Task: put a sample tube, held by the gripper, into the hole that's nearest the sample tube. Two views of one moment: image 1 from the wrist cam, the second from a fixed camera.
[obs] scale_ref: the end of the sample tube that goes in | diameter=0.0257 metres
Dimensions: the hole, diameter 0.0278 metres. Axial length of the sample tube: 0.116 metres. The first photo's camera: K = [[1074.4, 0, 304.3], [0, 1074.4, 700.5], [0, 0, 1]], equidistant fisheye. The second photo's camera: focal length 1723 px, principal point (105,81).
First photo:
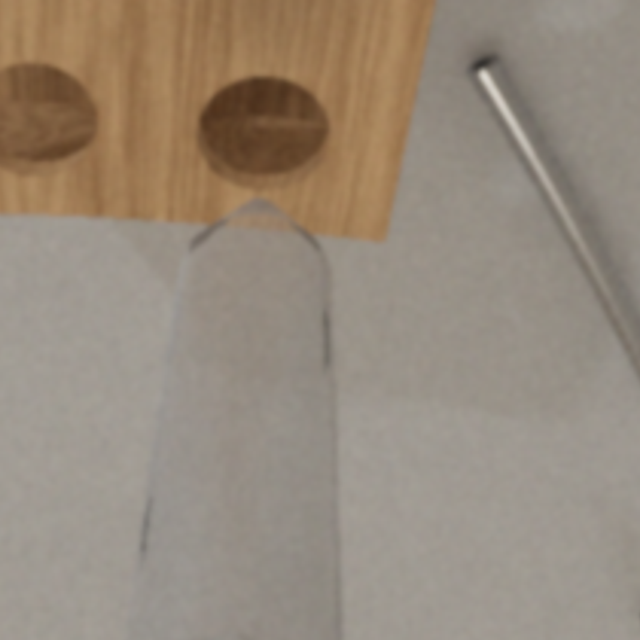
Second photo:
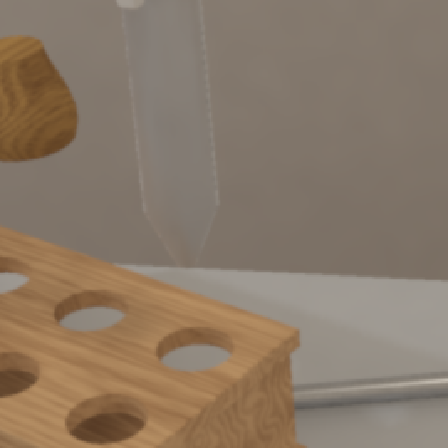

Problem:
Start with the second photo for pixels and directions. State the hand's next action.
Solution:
It's lined up and straight, so push it straight in.
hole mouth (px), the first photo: (263,135)
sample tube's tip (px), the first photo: (259,212)
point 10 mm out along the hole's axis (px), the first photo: (262,155)
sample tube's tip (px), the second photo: (186,264)
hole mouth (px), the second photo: (194,348)
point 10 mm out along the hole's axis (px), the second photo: (192,324)
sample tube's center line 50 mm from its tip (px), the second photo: (174,134)
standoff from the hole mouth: 34.5 mm
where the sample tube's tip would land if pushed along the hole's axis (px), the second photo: (194,348)
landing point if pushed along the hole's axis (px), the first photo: (264,134)
